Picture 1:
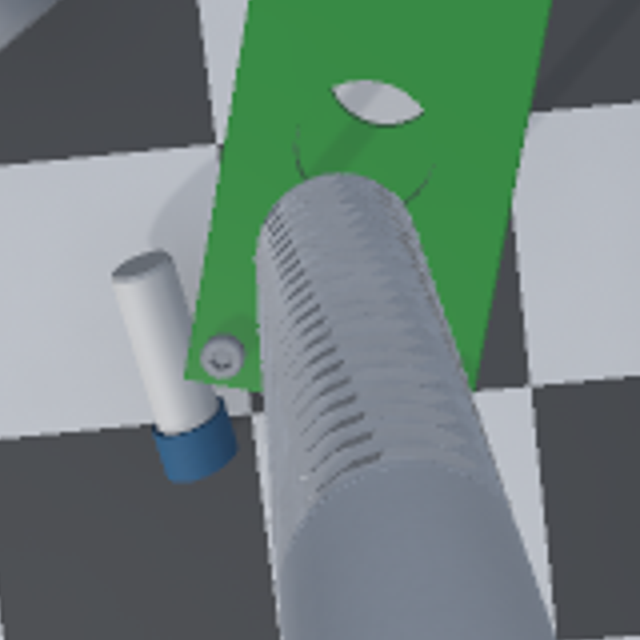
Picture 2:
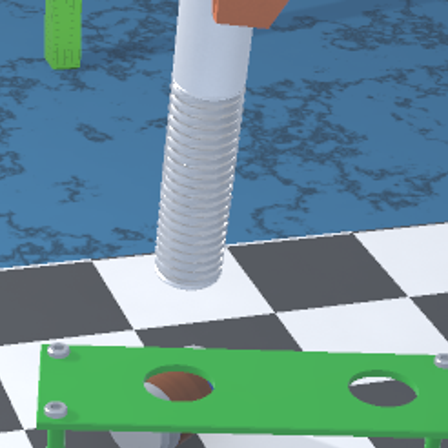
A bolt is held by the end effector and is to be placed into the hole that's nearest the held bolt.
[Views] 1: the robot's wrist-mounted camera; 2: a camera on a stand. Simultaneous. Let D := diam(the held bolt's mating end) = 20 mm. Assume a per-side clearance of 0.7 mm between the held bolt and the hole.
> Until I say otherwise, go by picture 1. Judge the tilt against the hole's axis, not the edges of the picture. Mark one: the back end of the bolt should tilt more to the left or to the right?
left
